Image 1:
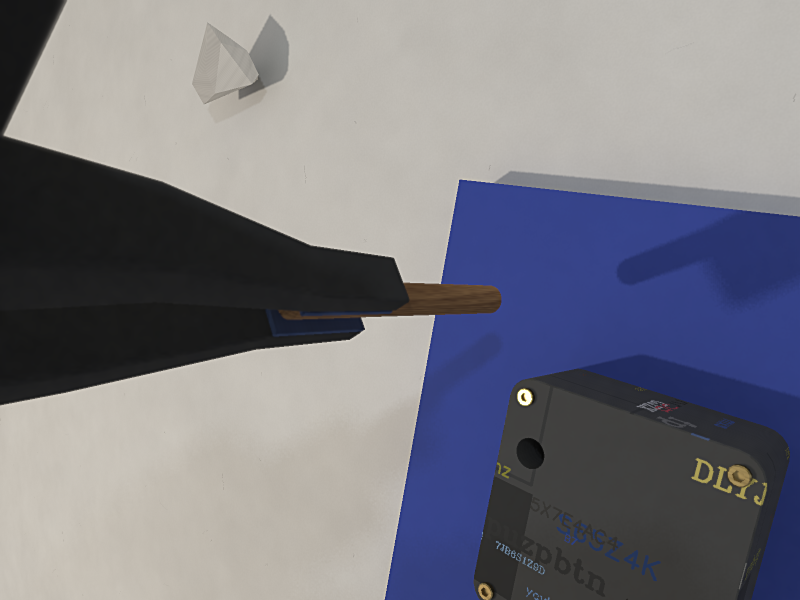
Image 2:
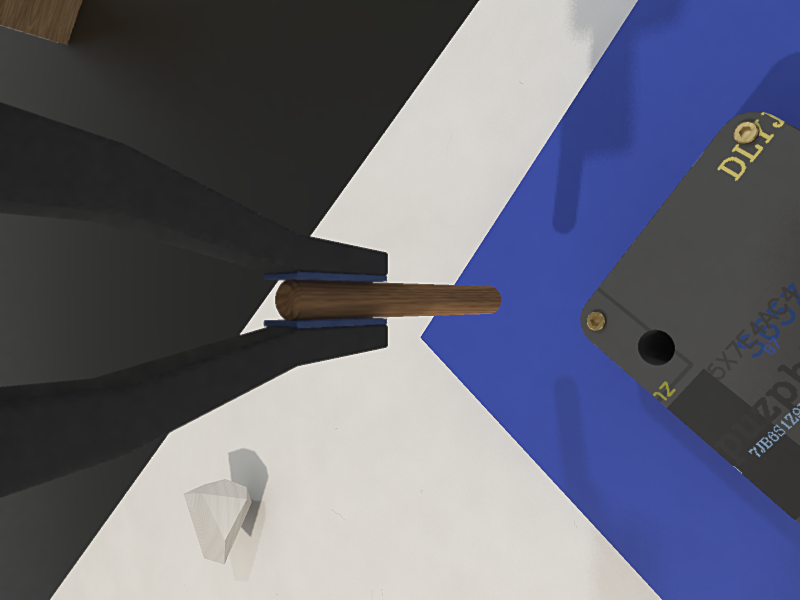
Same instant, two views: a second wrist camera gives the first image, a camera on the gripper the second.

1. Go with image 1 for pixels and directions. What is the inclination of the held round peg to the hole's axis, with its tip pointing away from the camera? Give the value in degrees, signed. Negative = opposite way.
0

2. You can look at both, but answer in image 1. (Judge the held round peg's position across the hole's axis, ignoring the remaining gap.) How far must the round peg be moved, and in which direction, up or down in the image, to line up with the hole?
44.5 mm down
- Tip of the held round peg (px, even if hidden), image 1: (491, 299)
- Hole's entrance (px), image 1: (530, 453)
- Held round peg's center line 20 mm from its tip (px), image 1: (449, 299)
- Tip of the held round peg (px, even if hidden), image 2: (491, 299)
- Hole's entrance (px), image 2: (656, 347)
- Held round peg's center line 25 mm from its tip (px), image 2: (437, 299)
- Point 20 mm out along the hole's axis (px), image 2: (626, 353)
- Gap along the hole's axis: 7.0 mm
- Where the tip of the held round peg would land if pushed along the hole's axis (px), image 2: (503, 299)
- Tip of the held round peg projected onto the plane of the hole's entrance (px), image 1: (504, 299)

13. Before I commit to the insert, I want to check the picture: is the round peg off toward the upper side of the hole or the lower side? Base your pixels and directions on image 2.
It's off toward the upper side in the picture.
